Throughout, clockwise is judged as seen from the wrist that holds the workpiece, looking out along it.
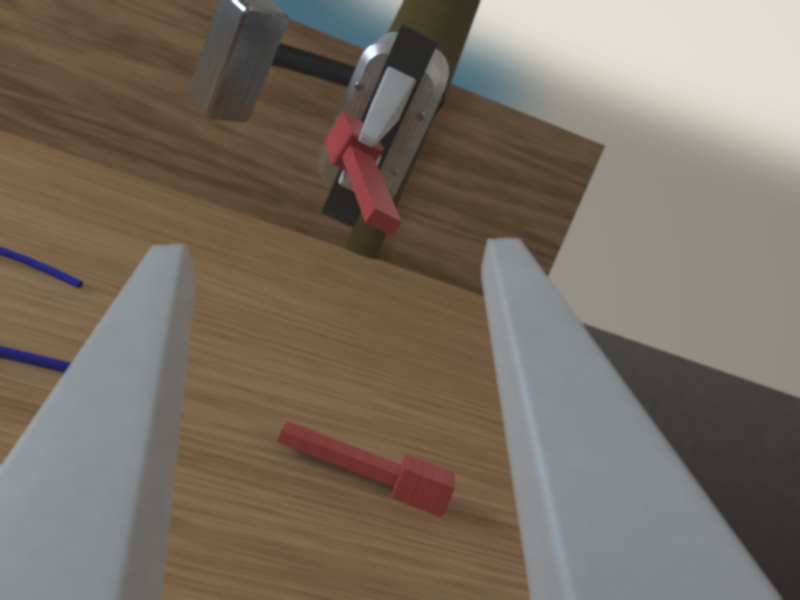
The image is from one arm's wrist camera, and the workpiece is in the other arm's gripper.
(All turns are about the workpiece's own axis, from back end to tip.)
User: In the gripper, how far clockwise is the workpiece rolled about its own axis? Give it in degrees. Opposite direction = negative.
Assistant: -9.1
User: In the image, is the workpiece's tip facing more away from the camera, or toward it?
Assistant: Toward
